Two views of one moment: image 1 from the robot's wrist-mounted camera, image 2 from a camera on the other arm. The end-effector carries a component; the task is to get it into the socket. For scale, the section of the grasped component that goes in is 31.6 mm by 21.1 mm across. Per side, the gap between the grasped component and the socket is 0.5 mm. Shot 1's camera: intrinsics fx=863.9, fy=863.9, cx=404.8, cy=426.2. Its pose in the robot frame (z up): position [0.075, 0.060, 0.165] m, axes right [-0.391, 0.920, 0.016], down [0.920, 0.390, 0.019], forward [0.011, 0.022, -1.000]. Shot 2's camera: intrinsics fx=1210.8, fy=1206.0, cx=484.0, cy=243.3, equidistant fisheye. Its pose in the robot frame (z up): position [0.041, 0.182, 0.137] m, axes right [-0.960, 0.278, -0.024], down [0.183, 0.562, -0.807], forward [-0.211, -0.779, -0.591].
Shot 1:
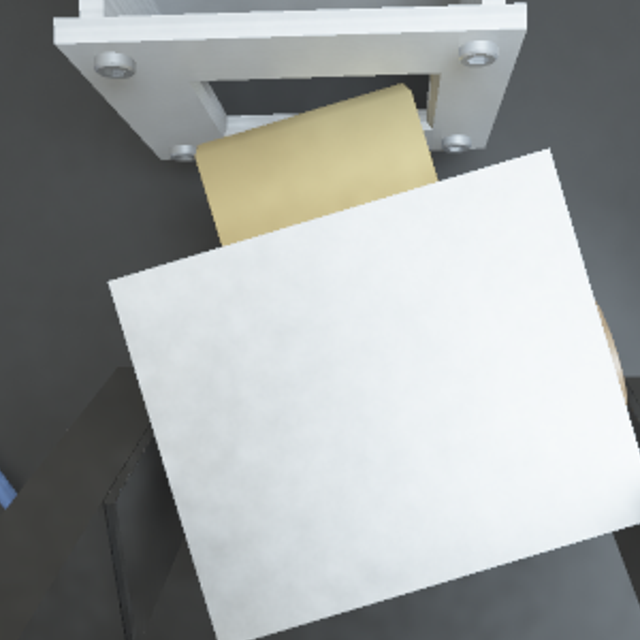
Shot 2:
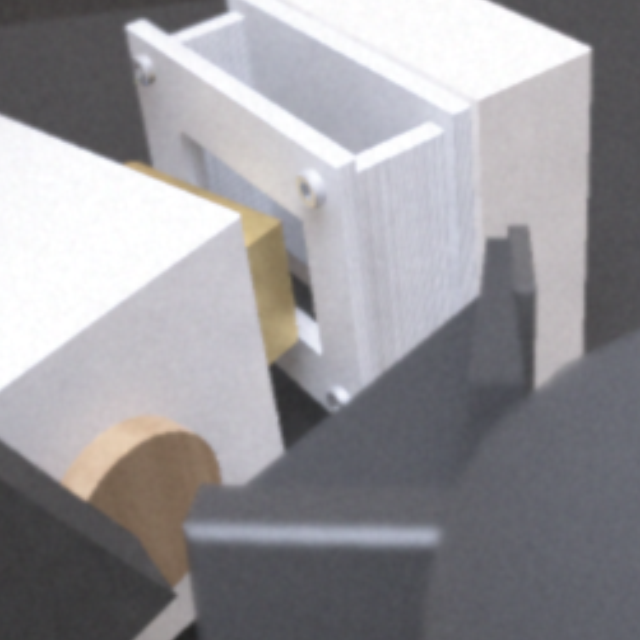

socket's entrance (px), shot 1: (322, 107)
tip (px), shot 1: (308, 136)
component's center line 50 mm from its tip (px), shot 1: (402, 451)
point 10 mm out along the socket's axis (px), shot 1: (324, 174)
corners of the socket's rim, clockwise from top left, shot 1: (197, 83), (433, 76), (426, 128), (227, 134)
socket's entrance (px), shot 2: (247, 238)
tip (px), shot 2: (216, 245)
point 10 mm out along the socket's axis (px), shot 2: (190, 266)
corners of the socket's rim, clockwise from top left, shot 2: (182, 135), (299, 224), (317, 347), (204, 250)
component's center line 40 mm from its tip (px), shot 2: (13, 394)
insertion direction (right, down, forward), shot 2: [0.75, -0.41, 0.52]
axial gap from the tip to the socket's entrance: 4.1 mm
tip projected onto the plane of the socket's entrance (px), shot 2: (239, 234)
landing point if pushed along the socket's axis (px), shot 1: (306, 109)
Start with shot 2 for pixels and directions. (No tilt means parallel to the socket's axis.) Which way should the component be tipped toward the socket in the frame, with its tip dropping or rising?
dropping
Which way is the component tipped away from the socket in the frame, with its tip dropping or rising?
rising
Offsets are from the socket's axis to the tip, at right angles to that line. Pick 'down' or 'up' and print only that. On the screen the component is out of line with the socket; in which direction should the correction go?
down
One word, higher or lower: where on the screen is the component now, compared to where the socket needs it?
higher
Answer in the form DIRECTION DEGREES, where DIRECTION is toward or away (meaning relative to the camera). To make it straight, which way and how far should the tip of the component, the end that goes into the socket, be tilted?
toward 12
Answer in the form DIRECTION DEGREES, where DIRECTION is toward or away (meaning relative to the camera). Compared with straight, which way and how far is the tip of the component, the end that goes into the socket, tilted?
away 12
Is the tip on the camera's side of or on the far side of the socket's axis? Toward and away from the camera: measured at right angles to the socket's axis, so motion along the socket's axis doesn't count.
far side
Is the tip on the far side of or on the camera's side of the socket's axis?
far side
